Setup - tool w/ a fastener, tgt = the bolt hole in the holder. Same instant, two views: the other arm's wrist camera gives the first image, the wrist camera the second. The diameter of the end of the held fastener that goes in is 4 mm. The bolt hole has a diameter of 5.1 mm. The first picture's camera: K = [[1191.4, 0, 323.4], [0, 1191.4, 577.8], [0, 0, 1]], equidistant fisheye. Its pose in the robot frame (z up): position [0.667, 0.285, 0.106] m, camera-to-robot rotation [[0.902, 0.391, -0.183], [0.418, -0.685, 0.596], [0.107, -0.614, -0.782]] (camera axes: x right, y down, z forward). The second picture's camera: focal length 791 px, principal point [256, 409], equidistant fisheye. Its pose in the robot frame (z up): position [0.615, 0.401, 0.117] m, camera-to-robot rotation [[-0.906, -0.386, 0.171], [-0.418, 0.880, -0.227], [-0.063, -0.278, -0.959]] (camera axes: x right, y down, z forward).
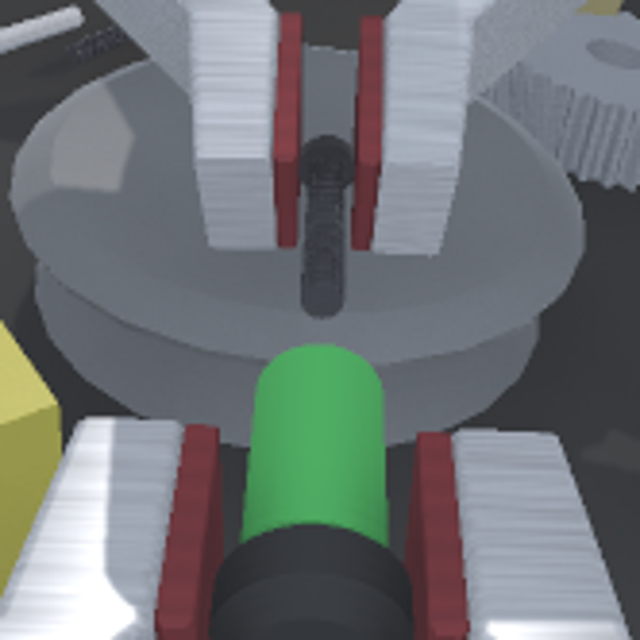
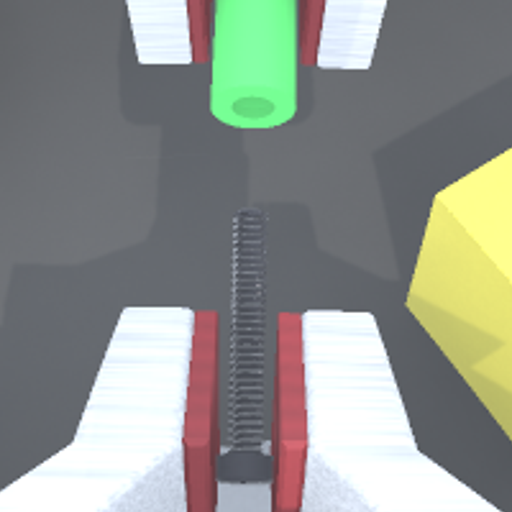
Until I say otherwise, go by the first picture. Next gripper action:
It's lined up and straight, so slide it straight in.
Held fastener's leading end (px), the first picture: [322, 301]
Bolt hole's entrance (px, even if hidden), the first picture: [319, 396]
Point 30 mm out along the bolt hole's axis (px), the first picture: [325, 217]
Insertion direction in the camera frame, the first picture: [-0.02, 0.71, -0.70]
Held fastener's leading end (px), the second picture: [250, 215]
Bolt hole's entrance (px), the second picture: [253, 107]
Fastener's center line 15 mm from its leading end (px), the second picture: [247, 344]
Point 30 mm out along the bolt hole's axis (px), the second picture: [247, 352]
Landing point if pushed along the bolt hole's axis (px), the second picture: [253, 107]
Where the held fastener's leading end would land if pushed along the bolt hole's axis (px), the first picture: [319, 396]
